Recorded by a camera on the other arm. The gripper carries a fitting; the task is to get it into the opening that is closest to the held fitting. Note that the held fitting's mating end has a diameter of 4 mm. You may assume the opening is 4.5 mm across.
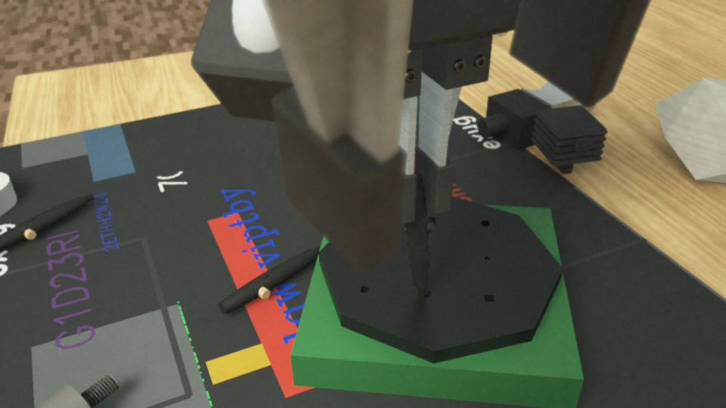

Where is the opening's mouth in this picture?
[425, 293]
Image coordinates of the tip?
[422, 294]
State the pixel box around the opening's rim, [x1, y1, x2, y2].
[420, 290, 431, 297]
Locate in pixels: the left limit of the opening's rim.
[420, 293]
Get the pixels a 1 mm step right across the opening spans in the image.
2.3
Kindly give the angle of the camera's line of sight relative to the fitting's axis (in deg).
45
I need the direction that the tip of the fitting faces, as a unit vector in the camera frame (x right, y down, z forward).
[0.11, 0.79, 0.60]
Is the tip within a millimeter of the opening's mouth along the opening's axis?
yes
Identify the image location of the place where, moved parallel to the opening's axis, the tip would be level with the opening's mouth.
[422, 294]
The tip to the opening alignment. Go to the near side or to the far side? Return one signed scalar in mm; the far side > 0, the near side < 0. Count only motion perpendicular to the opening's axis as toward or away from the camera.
0.8
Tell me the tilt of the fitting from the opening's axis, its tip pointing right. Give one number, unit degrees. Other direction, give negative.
5
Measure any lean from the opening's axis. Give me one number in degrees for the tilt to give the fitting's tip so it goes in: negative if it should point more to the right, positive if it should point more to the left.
+5°
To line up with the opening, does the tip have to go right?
yes
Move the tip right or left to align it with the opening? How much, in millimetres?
1.7 mm right
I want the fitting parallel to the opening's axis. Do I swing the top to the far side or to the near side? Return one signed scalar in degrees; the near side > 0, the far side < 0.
-3
